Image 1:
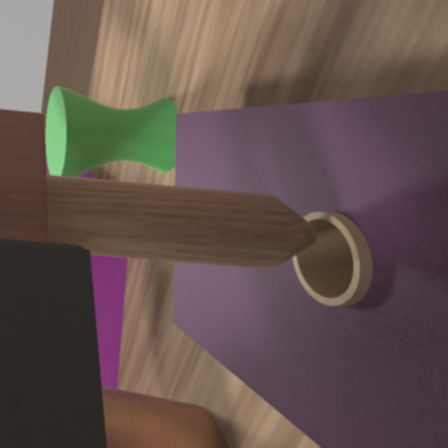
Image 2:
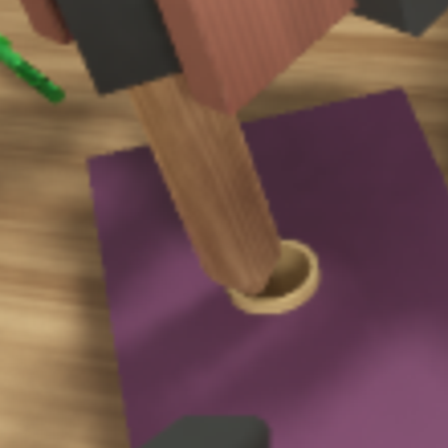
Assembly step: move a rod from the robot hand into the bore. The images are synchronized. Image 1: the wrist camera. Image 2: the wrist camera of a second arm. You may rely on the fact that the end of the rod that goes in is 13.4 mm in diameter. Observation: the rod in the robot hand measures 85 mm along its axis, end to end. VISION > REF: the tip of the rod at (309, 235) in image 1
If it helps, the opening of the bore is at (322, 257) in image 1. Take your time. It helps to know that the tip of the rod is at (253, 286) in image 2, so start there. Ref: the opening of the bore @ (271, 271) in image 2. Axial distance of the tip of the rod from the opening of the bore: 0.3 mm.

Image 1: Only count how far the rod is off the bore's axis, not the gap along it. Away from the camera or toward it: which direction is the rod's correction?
Toward the camera.
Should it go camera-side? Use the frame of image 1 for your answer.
Yes.
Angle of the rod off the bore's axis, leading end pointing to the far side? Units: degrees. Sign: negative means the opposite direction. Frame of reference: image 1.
0
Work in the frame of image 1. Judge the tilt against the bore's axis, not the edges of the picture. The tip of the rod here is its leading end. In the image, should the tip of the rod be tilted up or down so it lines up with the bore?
up
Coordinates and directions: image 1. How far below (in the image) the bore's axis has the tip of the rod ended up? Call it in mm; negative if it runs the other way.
-4.0
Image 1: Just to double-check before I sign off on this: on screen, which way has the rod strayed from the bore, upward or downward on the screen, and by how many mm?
Upward, 4.0 mm
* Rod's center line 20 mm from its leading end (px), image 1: (202, 225)
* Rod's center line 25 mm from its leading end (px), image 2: (213, 182)
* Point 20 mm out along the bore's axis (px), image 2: (251, 185)
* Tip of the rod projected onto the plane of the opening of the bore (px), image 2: (254, 287)
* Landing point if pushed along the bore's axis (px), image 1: (311, 235)
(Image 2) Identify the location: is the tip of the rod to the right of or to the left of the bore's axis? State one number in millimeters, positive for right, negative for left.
-3.4
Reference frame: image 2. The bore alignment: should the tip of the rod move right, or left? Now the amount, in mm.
Right, 3.4 mm
